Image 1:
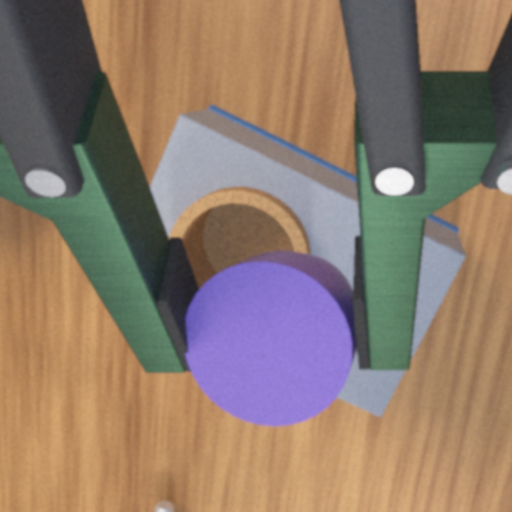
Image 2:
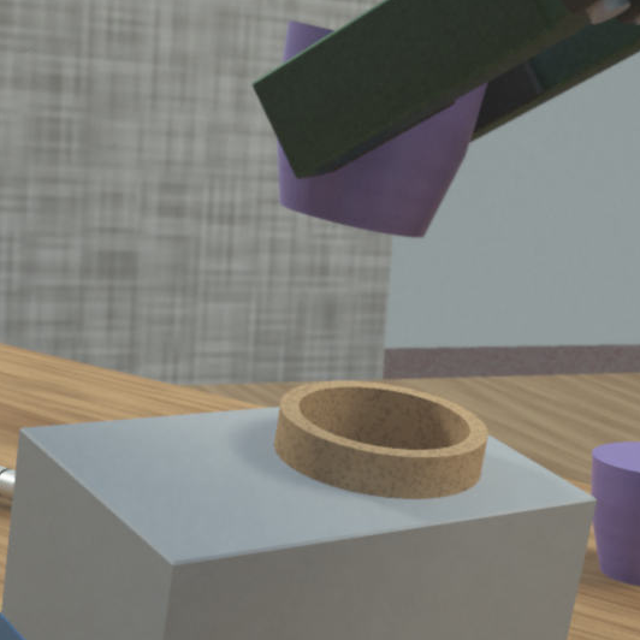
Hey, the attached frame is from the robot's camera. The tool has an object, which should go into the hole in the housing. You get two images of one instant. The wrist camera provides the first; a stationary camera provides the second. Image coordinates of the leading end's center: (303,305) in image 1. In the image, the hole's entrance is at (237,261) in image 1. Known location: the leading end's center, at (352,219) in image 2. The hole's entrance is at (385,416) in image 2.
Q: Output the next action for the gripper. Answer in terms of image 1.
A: Tilt the object's rear end 8° right, pivoting on its leading end. Move the object 19 mm left and 1 mm toward the top of the picture. Then guide it straight in.
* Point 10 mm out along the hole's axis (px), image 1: (229,270)
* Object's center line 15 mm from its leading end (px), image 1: (283,328)
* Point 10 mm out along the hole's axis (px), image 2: (395,358)
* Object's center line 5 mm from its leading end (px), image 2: (359,185)
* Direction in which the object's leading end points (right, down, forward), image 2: [-0.23, 0.96, 0.15]
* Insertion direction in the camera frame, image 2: [-0.19, 0.94, 0.28]
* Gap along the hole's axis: 35 mm
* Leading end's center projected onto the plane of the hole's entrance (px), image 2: (317,444)
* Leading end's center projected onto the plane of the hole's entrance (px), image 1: (319,265)

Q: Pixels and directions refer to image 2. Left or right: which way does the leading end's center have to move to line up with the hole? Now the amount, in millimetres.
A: 10 mm right

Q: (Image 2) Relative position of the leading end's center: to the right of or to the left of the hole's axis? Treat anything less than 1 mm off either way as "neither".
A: Left

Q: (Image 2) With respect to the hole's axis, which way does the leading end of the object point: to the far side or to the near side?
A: Near side
